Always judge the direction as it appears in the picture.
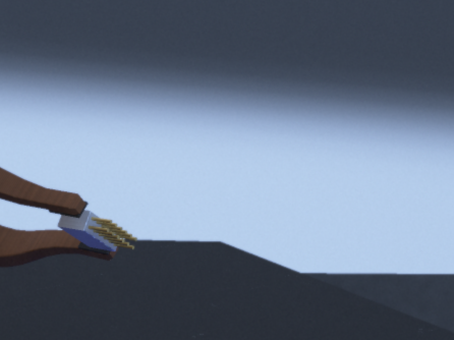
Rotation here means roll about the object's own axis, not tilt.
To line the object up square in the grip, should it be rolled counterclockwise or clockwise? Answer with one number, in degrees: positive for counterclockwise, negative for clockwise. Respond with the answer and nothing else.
-14

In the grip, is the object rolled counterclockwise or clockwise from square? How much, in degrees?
counterclockwise, 14 deg
